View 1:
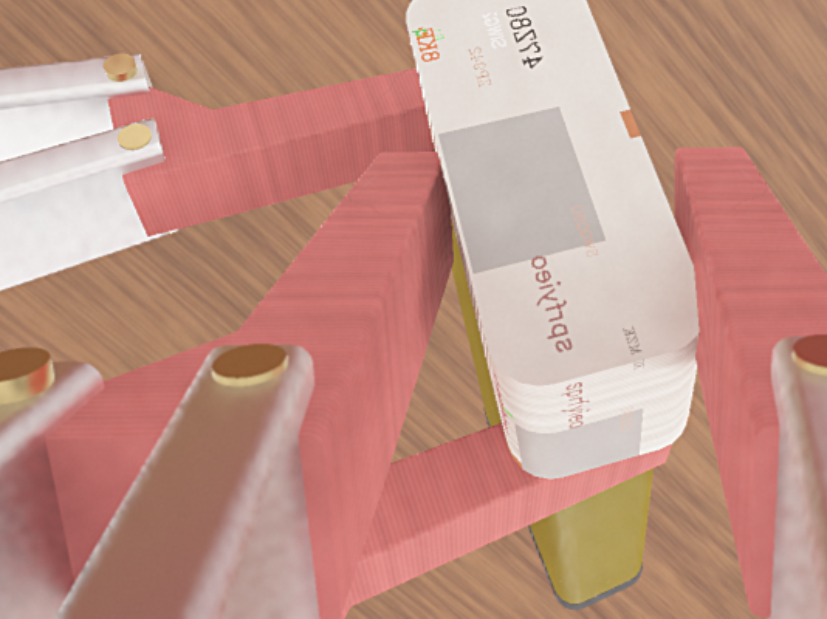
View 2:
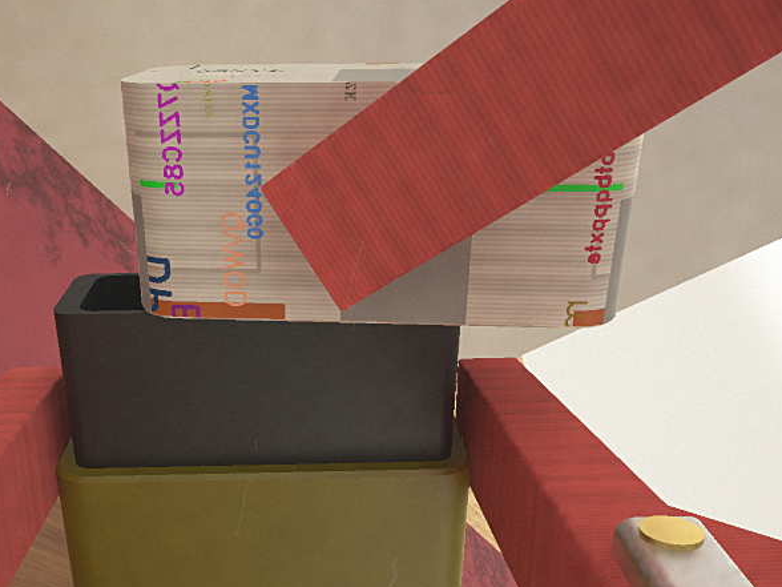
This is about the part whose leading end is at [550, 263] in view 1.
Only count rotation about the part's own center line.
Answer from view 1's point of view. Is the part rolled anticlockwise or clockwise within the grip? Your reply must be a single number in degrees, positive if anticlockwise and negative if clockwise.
15
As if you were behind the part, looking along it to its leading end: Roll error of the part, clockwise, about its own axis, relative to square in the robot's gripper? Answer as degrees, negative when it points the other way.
-15
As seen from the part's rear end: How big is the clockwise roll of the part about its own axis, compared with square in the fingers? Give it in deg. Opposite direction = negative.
-15
